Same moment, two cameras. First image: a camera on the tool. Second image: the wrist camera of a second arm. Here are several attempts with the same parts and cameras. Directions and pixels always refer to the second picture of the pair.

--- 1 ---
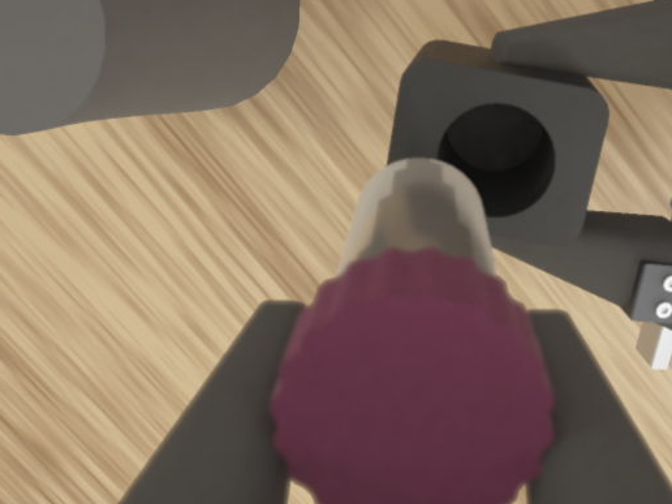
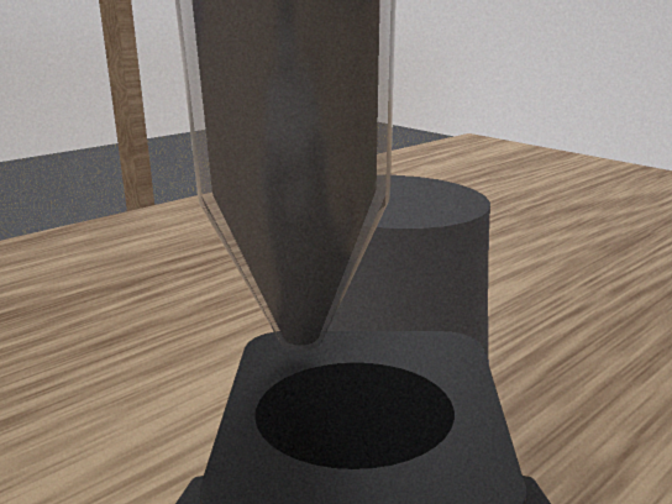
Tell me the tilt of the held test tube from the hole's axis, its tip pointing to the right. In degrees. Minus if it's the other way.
0
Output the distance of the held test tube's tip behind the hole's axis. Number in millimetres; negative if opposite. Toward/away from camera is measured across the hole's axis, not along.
17
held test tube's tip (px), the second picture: (301, 340)
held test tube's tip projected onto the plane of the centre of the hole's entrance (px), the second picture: (301, 355)

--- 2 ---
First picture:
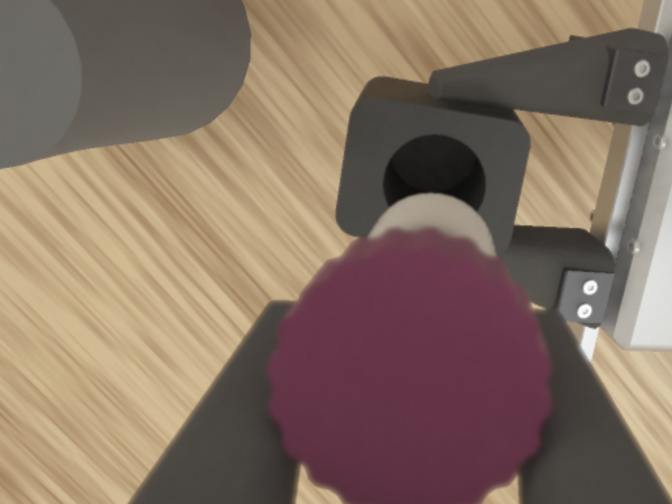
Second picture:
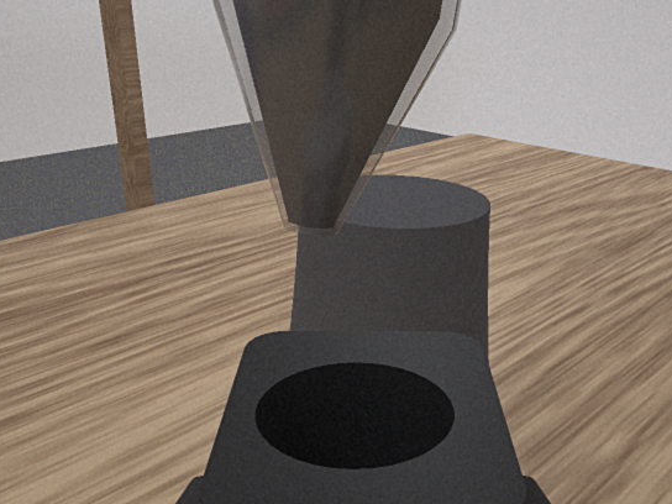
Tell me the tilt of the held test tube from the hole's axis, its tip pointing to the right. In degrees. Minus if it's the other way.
-8
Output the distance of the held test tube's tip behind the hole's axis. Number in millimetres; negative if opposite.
0
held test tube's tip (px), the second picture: (310, 228)
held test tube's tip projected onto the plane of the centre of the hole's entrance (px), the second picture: (317, 411)

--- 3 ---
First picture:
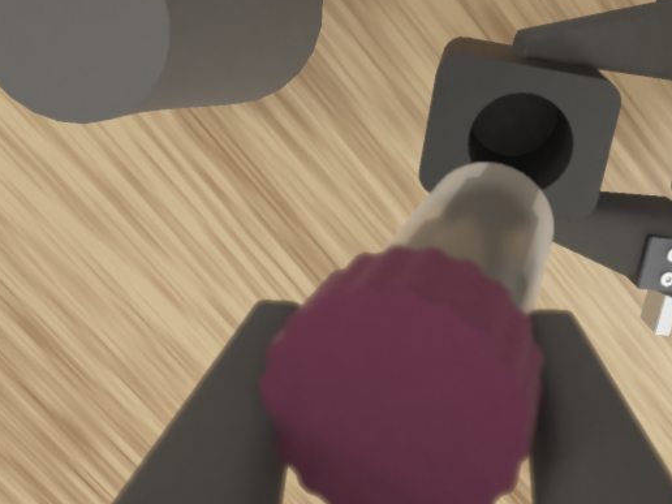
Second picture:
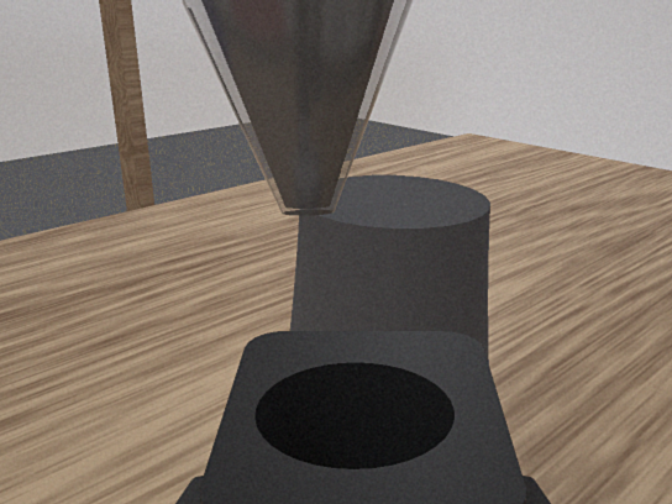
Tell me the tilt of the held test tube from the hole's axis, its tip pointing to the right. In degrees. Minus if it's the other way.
1
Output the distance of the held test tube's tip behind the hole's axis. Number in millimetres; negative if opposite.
4
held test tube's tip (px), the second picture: (308, 212)
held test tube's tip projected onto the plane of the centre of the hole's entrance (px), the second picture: (314, 394)

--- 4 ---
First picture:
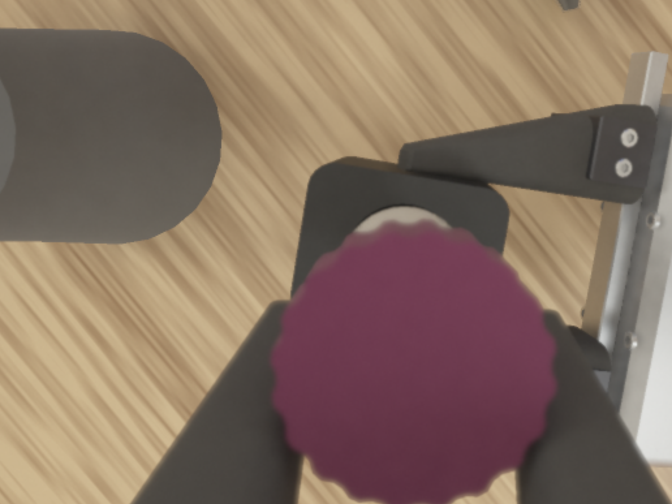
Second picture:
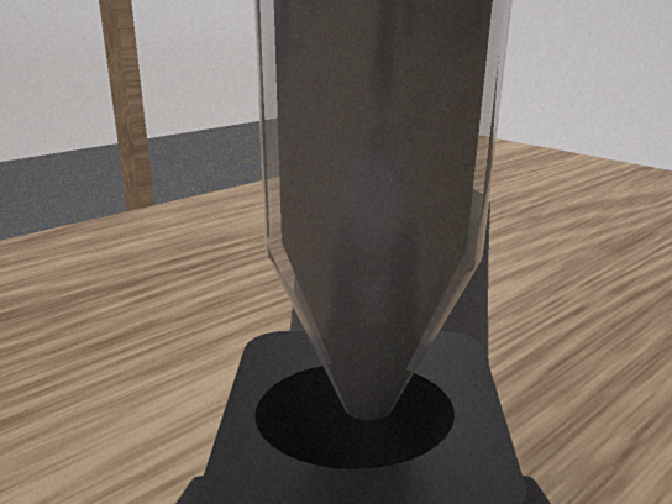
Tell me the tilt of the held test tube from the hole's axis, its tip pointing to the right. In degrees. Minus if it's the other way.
-1
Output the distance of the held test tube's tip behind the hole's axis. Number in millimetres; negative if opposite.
0
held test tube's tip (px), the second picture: (368, 406)
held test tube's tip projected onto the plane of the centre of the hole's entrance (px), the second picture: (368, 408)

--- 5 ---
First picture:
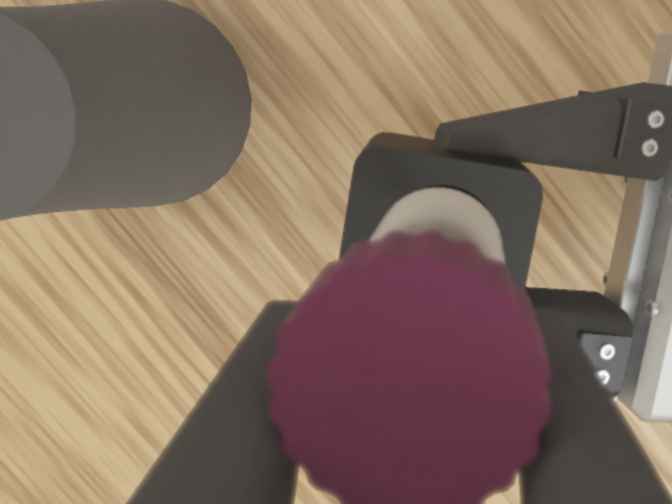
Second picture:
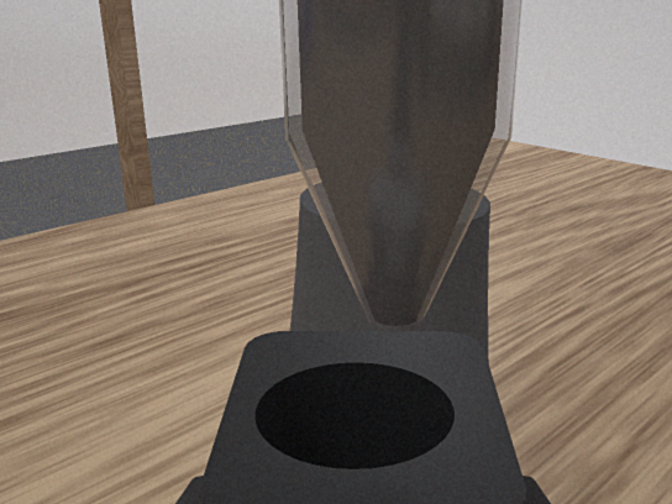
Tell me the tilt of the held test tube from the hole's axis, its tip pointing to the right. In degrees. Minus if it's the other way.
0
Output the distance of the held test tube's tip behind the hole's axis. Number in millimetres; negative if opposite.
1
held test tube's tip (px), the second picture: (395, 323)
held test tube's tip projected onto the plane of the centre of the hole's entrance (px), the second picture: (393, 406)
